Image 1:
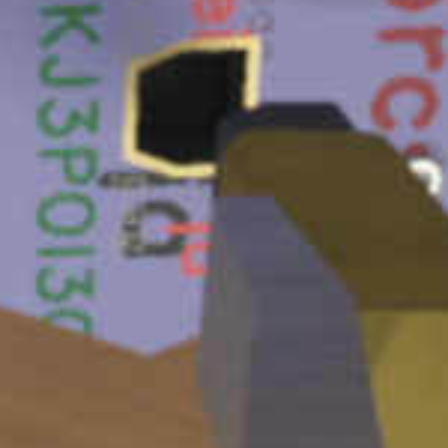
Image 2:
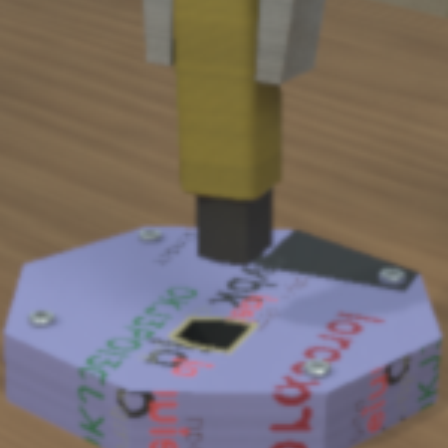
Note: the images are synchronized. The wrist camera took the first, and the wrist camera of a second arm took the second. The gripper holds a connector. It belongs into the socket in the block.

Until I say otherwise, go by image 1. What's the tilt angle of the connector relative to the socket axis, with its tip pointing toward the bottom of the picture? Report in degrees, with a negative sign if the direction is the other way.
0

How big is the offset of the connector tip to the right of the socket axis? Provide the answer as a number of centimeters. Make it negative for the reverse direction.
0.40

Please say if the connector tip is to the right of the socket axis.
Yes

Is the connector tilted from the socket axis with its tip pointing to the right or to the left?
Right

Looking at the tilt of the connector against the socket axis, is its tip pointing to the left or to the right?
Right

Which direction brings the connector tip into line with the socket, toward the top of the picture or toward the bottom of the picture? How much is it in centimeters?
0.05 cm down

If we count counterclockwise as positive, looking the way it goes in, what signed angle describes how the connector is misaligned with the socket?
-3°

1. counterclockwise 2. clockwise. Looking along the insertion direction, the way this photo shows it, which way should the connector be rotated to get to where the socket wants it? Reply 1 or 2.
1
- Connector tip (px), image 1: [271, 160]
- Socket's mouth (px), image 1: [190, 108]
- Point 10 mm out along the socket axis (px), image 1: [212, 140]
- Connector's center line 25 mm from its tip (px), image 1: [334, 262]
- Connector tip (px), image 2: [233, 253]
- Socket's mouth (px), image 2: [211, 332]
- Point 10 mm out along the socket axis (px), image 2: [212, 284]
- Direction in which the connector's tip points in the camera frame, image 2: [-0.02, 0.92, 0.39]
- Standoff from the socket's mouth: 1.68 cm
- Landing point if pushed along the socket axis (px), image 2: [232, 335]
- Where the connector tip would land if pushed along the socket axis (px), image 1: [228, 104]

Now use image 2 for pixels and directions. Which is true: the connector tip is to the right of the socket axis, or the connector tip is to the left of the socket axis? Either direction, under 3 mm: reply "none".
Right

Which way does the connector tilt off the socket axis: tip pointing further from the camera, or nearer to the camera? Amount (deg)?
1° nearer
